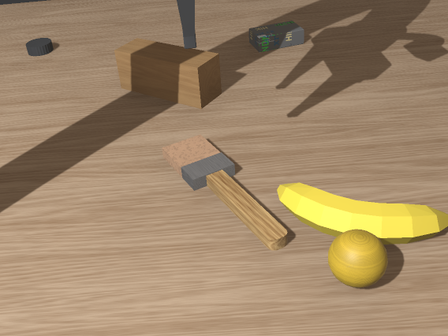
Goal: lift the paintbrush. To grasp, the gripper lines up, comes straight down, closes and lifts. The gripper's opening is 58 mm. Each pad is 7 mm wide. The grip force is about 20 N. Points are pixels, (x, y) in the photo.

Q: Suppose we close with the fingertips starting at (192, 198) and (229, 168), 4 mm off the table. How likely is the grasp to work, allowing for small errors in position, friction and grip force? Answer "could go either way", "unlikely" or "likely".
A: unlikely
